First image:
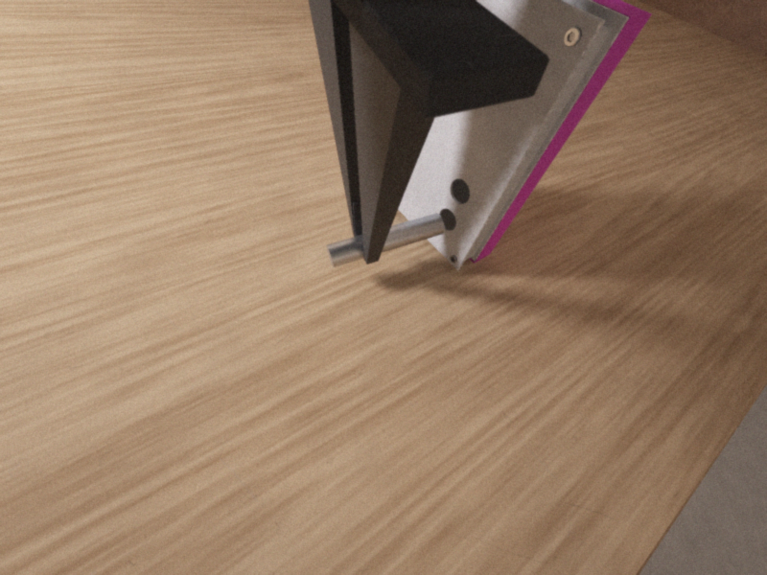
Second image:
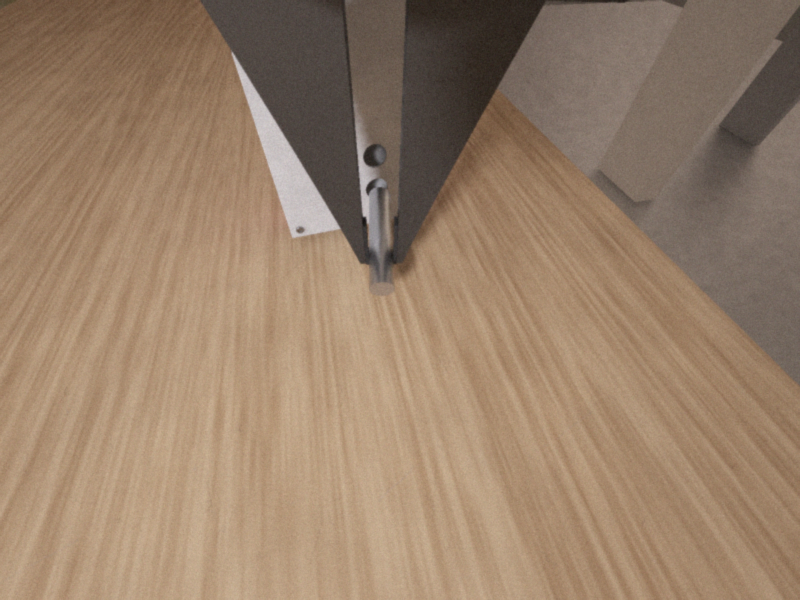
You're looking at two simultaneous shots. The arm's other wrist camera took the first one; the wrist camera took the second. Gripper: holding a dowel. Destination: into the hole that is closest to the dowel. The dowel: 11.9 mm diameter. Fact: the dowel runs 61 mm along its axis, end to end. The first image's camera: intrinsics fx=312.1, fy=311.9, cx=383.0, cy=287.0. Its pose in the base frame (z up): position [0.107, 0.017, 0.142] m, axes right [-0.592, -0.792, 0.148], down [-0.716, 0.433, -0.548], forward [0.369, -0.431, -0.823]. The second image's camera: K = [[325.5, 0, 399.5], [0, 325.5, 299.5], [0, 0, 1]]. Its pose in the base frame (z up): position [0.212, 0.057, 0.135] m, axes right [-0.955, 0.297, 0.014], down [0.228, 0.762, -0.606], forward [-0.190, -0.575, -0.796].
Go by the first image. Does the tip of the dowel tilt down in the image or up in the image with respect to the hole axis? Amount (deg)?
8.4° down

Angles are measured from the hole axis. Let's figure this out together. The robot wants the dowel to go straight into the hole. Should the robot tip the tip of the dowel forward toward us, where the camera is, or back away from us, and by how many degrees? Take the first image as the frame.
Back away from us, 13.9 degrees.
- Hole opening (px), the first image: (447, 219)
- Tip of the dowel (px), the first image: (438, 223)
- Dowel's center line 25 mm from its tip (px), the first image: (395, 236)
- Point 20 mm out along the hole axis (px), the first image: (420, 232)
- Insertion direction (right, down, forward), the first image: [0.79, -0.43, 0.43]
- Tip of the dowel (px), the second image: (379, 195)
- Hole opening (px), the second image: (376, 188)
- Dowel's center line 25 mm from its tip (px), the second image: (380, 230)
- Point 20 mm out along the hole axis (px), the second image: (386, 210)
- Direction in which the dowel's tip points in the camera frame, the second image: [-0.05, -0.87, 0.50]
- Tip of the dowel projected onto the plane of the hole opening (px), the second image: (376, 188)
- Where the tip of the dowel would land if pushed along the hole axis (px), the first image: (447, 219)
